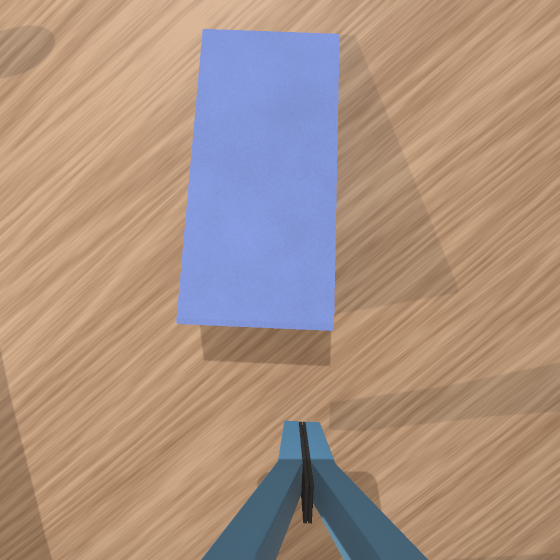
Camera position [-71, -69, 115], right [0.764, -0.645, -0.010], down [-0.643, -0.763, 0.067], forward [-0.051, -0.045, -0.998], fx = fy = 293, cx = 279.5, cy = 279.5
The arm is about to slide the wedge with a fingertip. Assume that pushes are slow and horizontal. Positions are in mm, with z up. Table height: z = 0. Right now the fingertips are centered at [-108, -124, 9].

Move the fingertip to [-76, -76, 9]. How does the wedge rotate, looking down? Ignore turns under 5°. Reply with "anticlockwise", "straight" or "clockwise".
straight

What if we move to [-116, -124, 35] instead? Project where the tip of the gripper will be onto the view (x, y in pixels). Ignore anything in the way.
[285, 507]
